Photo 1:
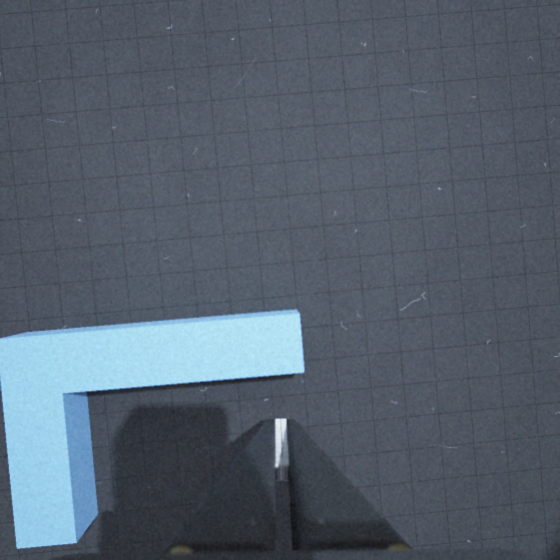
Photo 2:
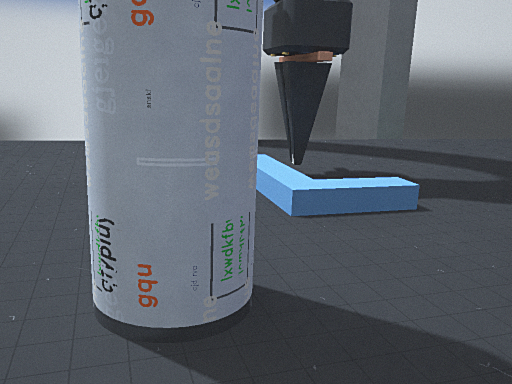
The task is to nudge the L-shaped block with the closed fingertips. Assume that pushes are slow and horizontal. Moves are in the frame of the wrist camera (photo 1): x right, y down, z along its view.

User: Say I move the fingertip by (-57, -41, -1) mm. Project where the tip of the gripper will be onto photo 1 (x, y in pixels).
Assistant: (145, 328)

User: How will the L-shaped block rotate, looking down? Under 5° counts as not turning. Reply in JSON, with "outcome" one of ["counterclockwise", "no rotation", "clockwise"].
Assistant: {"outcome": "counterclockwise"}

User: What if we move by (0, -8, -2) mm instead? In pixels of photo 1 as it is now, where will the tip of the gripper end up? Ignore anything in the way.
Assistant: (280, 406)
